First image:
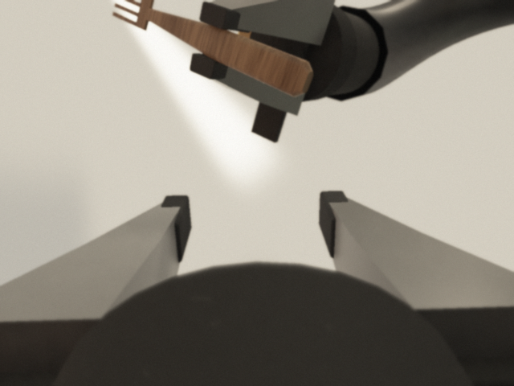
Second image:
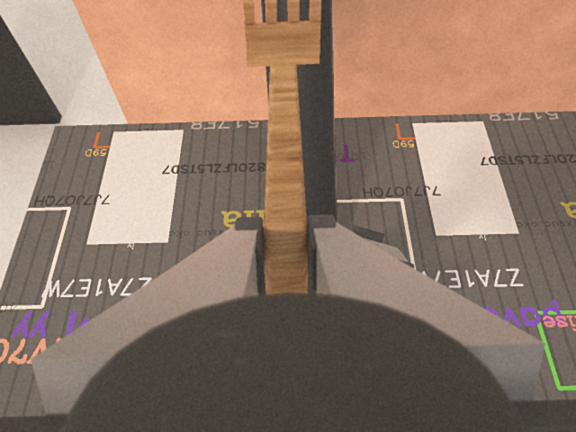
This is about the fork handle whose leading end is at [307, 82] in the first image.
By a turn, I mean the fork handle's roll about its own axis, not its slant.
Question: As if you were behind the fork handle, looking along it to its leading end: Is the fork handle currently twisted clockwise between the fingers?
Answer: no
